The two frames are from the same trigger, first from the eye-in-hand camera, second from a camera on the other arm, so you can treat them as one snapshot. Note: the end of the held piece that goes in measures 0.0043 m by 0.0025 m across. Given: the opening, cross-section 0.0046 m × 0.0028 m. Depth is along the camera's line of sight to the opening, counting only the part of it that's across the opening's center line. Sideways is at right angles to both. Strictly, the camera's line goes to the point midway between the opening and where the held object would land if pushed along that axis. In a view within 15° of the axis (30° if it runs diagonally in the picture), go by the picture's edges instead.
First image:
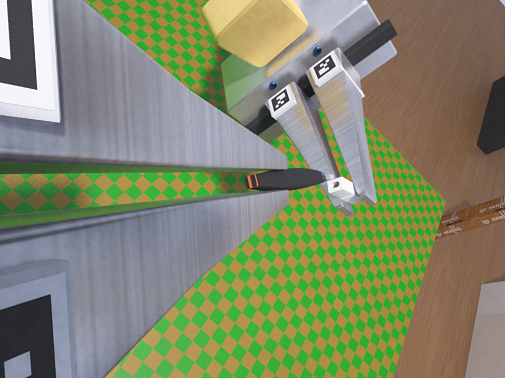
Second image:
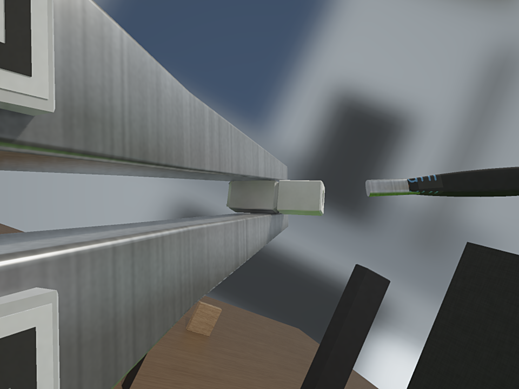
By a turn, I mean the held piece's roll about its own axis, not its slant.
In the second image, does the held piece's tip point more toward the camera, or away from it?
toward
